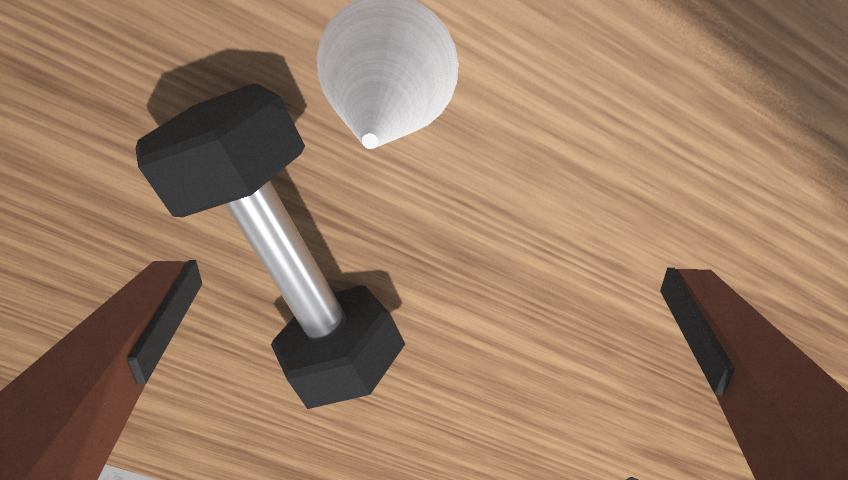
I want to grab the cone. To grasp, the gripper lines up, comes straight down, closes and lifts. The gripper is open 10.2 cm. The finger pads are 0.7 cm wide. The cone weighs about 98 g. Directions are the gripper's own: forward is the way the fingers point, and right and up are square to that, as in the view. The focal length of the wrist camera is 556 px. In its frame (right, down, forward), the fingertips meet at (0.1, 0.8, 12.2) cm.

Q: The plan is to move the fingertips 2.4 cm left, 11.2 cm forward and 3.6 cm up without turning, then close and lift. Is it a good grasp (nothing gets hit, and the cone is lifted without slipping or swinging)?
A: No.

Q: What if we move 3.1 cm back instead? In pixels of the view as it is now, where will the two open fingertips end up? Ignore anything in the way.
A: (137, 377) and (723, 388)

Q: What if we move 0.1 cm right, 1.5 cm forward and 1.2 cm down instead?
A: (234, 271) and (634, 277)
